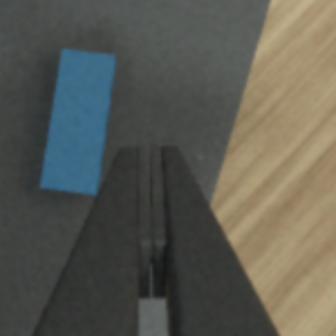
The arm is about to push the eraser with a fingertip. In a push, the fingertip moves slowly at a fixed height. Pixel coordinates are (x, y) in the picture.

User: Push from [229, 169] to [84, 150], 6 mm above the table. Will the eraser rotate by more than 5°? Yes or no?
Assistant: Yes

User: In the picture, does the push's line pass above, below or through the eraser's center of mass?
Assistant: Below it

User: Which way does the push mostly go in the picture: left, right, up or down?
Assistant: left
